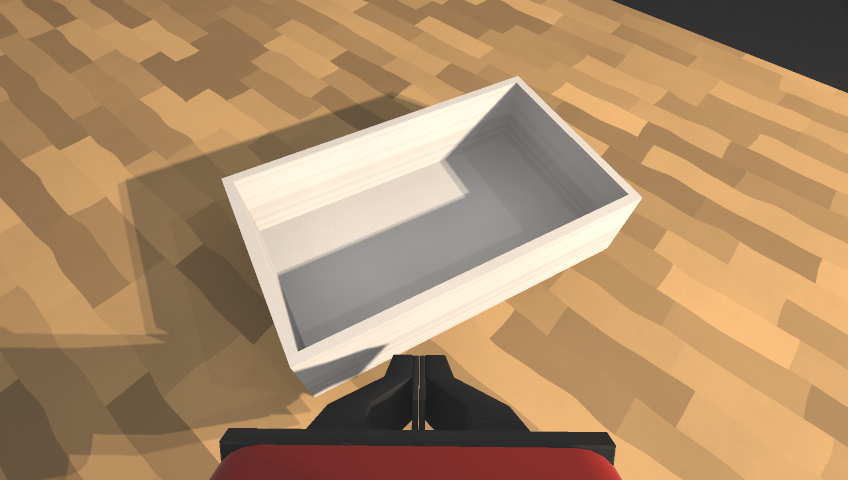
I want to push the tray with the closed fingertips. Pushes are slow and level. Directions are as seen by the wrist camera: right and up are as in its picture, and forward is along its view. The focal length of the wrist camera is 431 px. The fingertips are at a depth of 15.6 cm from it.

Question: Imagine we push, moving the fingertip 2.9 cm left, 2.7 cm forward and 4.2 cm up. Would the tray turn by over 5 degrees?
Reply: Yes
